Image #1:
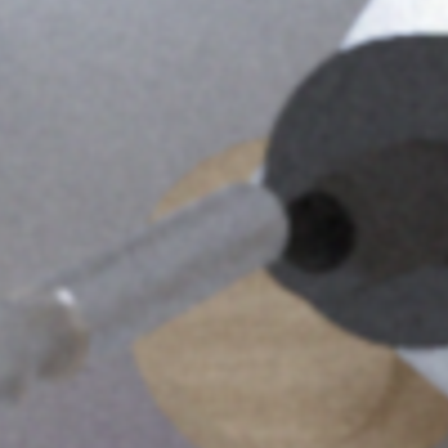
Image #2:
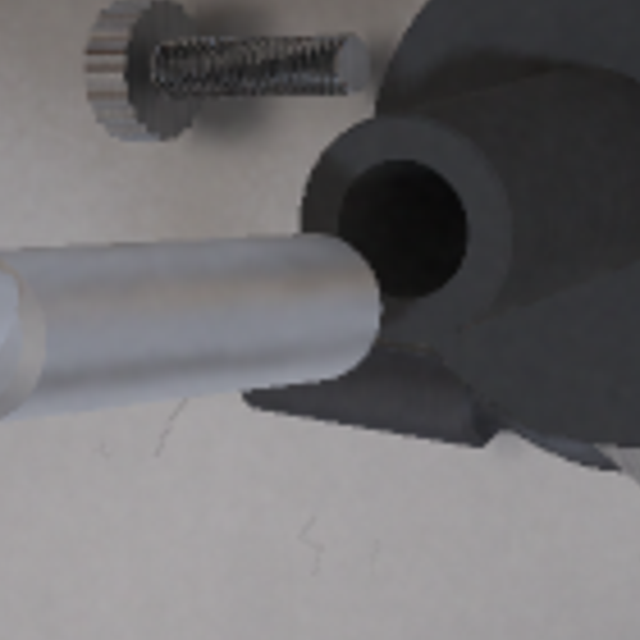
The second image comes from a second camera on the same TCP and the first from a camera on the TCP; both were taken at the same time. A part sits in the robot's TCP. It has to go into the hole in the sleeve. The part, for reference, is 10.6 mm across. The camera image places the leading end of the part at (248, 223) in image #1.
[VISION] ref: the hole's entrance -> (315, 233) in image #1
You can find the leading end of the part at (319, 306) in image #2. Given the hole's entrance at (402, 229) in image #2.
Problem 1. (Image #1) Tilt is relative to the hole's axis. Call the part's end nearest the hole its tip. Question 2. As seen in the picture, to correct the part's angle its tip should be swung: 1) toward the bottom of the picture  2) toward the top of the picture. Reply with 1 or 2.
1

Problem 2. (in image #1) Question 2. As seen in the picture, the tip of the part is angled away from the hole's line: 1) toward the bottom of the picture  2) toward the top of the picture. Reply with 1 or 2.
2

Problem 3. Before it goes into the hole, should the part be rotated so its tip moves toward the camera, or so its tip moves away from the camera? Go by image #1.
It should be rotated so its tip moves away from the camera.

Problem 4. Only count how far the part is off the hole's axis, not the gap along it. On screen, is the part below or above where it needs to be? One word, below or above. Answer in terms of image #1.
above
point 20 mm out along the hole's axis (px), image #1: (252, 252)
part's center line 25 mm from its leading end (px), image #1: (157, 272)
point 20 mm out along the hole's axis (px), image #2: (291, 265)
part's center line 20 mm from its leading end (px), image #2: (197, 317)
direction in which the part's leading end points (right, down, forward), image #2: [0.47, 0.02, 0.88]
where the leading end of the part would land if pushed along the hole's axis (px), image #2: (418, 271)
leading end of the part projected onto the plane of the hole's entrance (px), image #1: (305, 207)

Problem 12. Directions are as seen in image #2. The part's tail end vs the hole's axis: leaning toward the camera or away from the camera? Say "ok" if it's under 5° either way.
ok

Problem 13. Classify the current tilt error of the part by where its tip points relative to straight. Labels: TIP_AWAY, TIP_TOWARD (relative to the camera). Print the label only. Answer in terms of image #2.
TIP_AWAY
